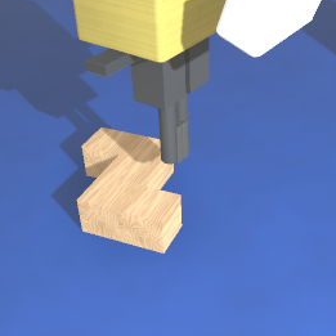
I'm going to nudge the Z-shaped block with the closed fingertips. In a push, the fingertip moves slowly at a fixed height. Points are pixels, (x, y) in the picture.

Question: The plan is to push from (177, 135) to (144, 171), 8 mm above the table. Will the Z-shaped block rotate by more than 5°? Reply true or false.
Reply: false
